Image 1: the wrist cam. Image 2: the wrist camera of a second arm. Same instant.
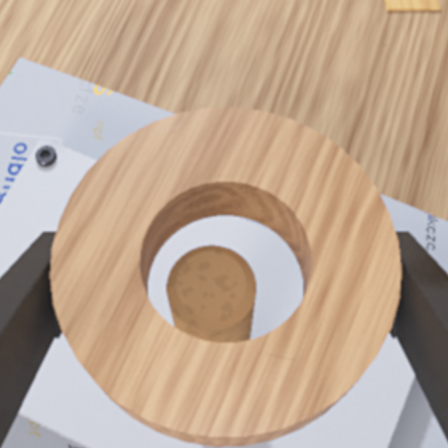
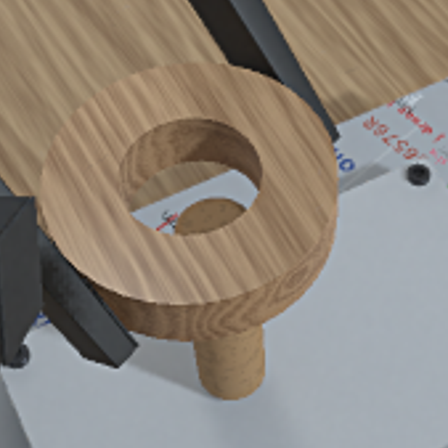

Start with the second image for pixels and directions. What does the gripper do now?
It's lined up and straight, so push it straight on.
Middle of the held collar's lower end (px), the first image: (225, 287)
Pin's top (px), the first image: (211, 283)
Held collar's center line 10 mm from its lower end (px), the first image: (225, 267)
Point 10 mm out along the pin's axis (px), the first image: (210, 264)
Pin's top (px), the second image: (214, 225)
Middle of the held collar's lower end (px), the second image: (196, 216)
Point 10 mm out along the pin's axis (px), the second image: (211, 197)
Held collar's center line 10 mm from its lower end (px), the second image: (191, 186)
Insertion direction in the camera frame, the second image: [0.00, 0.57, 0.82]
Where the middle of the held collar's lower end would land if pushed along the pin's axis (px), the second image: (197, 228)
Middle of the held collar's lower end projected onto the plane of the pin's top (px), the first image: (225, 295)
